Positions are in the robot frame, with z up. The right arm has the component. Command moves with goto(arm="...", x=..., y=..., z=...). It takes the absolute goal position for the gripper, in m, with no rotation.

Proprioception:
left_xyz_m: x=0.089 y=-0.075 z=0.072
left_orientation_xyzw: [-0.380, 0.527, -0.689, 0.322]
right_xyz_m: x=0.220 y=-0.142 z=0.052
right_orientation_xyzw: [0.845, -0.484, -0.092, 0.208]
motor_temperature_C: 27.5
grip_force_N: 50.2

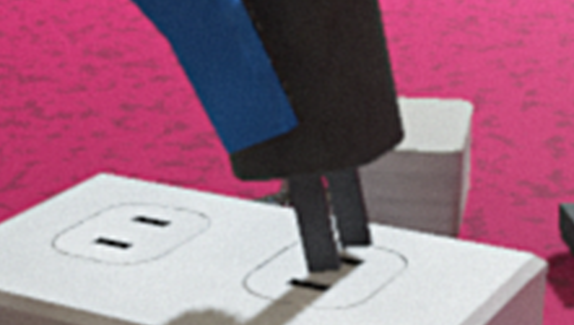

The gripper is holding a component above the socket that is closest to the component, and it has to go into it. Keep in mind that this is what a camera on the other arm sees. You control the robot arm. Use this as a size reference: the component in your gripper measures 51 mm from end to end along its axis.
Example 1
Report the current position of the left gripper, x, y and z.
x=0.089 y=-0.075 z=0.072
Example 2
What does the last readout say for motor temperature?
27.5 C
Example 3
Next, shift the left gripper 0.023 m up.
goto(arm="left", x=0.089, y=-0.075, z=0.095)
